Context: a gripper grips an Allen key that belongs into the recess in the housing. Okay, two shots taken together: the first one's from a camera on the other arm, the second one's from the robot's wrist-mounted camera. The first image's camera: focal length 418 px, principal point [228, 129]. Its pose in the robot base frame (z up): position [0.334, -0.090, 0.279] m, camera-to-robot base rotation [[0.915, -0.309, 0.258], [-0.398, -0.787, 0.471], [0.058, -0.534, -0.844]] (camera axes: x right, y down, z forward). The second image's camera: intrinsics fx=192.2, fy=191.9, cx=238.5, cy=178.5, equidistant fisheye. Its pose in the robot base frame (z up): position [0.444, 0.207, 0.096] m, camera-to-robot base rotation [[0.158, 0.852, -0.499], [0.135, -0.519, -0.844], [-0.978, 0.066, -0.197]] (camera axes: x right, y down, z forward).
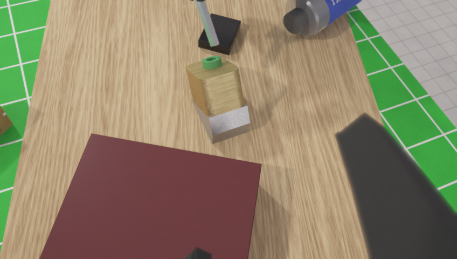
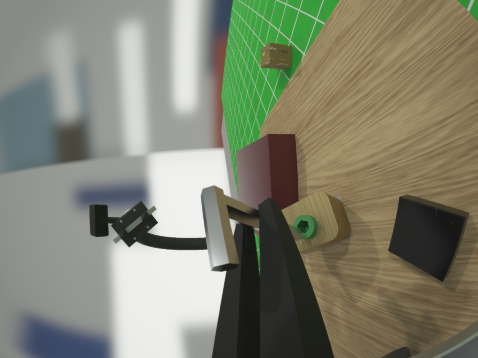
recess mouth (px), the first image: [211, 59]
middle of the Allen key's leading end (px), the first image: [215, 45]
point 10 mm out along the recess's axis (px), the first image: [208, 46]
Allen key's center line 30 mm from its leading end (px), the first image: [201, 6]
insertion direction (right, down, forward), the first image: [0.17, 0.88, 0.44]
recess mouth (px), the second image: [303, 226]
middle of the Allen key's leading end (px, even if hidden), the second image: [296, 235]
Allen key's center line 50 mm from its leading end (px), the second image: [235, 211]
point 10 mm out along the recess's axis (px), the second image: [294, 226]
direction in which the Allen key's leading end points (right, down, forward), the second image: [0.65, 0.39, 0.65]
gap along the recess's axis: 9.4 mm
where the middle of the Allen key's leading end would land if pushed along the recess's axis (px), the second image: [304, 235]
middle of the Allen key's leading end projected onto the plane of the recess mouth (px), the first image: [217, 57]
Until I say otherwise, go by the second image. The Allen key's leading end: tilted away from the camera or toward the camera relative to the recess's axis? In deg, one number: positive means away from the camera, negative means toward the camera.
+5
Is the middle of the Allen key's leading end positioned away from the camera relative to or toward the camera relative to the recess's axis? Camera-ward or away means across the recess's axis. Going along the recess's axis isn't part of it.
toward
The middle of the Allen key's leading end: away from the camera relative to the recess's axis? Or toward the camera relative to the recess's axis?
toward
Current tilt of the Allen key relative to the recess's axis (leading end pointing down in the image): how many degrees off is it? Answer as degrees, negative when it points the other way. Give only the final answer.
+9
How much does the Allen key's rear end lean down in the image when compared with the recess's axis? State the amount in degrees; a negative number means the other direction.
-9
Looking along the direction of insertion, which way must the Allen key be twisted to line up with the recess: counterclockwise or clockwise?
clockwise
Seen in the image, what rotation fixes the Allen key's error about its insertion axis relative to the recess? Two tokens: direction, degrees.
clockwise 10
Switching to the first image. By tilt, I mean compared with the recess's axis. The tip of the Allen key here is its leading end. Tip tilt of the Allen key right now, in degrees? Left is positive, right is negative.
-8°
